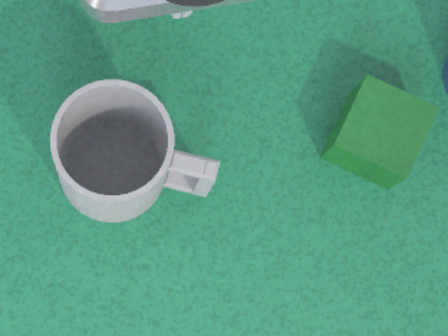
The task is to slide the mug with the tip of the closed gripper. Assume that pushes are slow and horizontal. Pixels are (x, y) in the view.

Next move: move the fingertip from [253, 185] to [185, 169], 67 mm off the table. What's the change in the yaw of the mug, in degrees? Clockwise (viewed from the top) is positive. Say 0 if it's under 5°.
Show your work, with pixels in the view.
In the view, it goes mostly left.
The center of mass is at [122, 160]. Projected to the push's height, it's at [122, 153].
The push's line passes through the center of mass.
Pushing left, through the center of mass, slides it with almost no turn.
Answer: 0
